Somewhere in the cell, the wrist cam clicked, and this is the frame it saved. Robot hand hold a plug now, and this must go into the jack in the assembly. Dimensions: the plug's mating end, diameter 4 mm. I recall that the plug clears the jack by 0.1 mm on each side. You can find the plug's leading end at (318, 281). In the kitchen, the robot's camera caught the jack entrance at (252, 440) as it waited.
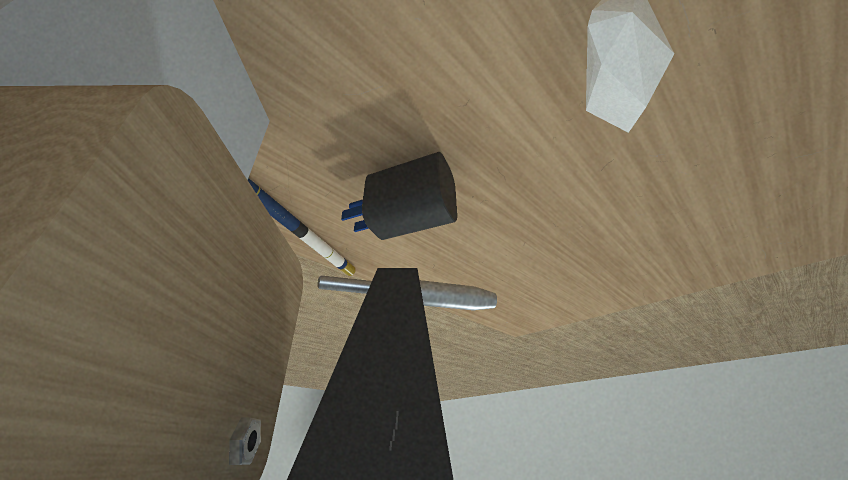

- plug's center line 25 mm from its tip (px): (402, 290)
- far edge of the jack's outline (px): (256, 438)
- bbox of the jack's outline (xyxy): [247, 430, 256, 451]
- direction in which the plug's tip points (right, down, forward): [-0.97, -0.13, -0.21]
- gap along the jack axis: 8.2 mm
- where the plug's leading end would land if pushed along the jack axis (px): (290, 282)
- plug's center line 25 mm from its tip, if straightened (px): (403, 281)

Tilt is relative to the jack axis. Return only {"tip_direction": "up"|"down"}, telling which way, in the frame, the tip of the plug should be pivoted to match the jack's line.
{"tip_direction": "down"}

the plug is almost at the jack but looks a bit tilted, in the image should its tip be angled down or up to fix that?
its tip should be angled down.

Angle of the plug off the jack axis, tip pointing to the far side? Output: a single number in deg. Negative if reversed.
-14

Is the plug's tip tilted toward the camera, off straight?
Yes.

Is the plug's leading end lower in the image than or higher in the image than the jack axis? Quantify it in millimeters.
38.5 mm higher

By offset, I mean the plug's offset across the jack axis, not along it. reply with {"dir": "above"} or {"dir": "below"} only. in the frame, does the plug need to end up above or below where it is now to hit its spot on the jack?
{"dir": "below"}

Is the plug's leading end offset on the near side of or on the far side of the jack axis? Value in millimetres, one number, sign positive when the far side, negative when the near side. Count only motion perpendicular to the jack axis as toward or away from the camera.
10.6
